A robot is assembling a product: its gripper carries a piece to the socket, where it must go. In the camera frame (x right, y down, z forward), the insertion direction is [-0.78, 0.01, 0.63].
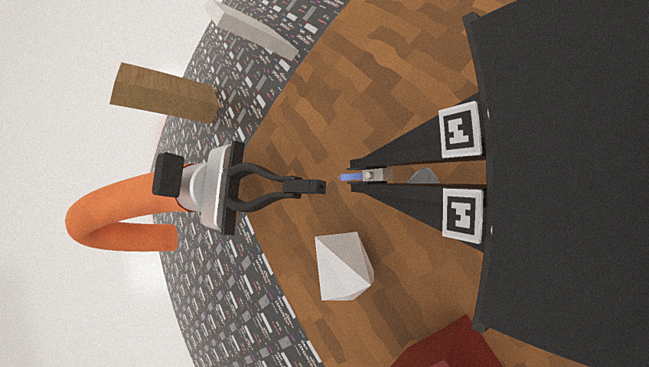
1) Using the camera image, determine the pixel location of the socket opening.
(321, 186)

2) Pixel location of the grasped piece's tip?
(340, 177)

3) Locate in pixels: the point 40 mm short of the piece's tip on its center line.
(380, 174)

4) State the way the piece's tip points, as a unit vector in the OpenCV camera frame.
[-0.54, 0.02, 0.84]

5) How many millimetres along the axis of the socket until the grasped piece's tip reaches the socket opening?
13 mm

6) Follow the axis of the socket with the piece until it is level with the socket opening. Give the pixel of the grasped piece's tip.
(325, 178)

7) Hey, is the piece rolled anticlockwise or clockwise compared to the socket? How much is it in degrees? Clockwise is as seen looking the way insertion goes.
Unclear from this view: somewhere between 1° clockwise and 62° anticlockwise. I'd look again from closer, or from another side.

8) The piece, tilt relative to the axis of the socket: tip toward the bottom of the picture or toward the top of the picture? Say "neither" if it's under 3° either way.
neither

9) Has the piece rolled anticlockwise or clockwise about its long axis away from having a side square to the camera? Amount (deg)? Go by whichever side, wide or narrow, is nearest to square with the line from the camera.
Can't tell exactly from this view: somewhere between 11° clockwise and 53° anticlockwise. A closer look or another angle would help.

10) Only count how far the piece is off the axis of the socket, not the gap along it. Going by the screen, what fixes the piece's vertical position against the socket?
Bring it lower

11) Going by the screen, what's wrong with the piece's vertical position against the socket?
It's high

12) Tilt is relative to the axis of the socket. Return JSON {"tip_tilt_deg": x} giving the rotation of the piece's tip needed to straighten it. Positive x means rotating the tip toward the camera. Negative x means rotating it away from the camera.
{"tip_tilt_deg": 18}

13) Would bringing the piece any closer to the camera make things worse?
No

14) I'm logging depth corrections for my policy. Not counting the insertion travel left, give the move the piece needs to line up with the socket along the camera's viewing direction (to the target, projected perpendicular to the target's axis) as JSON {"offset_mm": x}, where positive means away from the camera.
{"offset_mm": -5}

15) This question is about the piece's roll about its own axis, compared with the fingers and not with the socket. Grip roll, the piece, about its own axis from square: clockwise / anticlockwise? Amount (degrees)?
Unclear from this view: probably between 9° clockwise and 54° anticlockwise. A closer look or another angle would help.

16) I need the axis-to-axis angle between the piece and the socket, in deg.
18°
